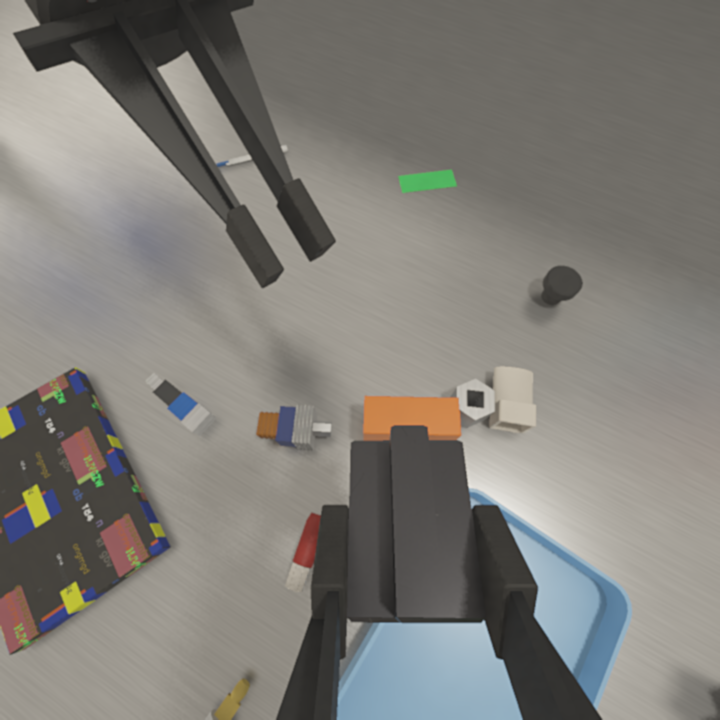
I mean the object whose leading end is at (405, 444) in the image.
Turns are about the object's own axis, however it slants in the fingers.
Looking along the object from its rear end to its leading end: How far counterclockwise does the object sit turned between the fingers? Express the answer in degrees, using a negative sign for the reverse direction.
+2
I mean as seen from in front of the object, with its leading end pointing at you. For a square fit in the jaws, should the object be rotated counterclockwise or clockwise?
Counterclockwise
